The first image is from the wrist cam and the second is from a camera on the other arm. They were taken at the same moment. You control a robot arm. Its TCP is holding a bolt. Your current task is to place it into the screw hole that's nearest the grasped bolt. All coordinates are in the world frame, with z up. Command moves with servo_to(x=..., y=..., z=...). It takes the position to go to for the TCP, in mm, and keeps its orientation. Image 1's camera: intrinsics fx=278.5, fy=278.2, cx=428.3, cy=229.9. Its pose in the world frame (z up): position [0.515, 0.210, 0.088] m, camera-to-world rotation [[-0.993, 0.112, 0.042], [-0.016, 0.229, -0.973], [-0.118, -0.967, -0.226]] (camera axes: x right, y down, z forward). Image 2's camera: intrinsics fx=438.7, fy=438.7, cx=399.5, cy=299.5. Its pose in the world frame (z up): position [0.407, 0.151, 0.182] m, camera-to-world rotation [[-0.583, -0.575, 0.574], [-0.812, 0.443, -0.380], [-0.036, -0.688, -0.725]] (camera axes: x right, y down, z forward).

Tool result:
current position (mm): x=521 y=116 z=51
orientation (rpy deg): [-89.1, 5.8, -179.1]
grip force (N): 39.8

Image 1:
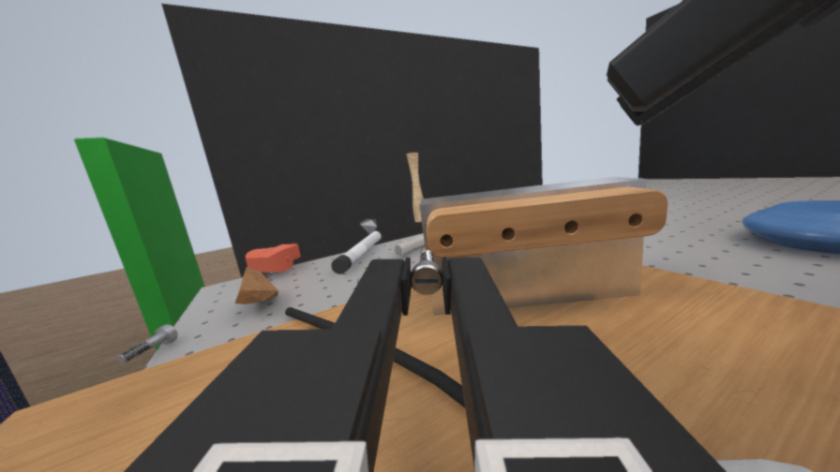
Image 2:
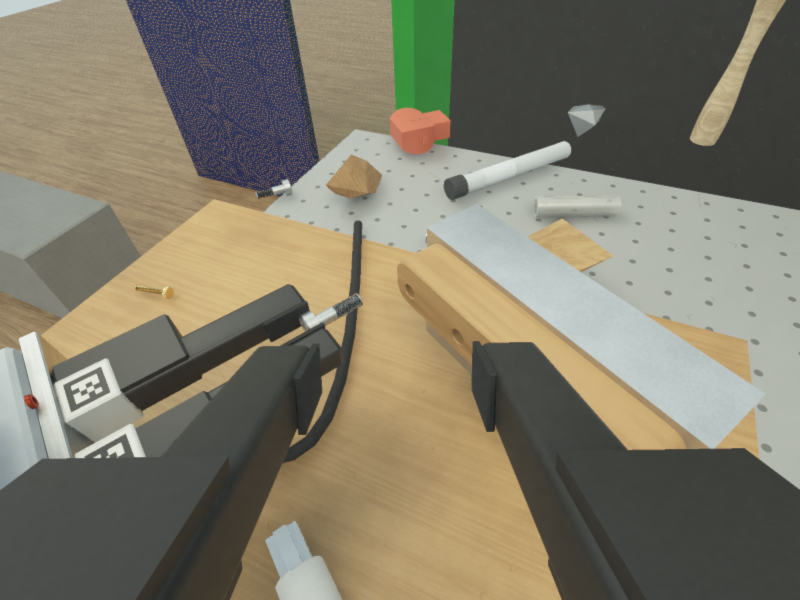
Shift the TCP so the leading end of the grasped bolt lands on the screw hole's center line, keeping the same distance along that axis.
servo_to(x=512, y=116, z=52)
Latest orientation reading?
[-89.1, 5.8, -179.1]
